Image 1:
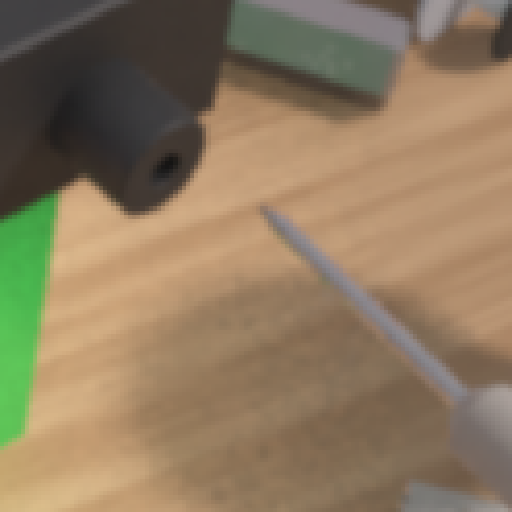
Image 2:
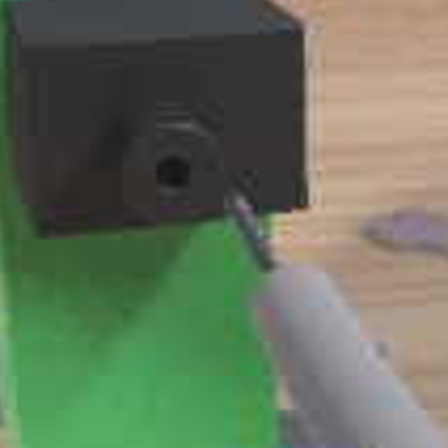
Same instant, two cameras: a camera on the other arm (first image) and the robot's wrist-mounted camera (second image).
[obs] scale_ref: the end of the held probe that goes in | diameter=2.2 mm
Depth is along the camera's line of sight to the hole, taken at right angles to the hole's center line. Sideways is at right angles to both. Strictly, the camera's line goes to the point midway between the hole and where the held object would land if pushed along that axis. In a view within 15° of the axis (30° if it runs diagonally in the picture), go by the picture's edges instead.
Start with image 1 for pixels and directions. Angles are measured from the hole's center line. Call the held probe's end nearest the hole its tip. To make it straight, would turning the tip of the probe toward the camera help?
Yes
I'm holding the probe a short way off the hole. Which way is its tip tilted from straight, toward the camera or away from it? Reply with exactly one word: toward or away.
away
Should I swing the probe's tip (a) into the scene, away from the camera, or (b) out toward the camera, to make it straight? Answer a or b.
b
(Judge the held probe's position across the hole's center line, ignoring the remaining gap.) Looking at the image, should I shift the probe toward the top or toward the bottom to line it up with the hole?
Shift it toward the bottom of the image.
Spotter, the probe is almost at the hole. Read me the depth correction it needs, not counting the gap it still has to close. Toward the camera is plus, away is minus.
+2 mm
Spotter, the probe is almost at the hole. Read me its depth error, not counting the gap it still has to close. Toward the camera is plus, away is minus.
-2 mm
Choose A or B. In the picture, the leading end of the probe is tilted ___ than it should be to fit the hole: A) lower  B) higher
B
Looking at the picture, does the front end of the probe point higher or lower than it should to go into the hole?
higher
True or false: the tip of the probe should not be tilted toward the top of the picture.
True
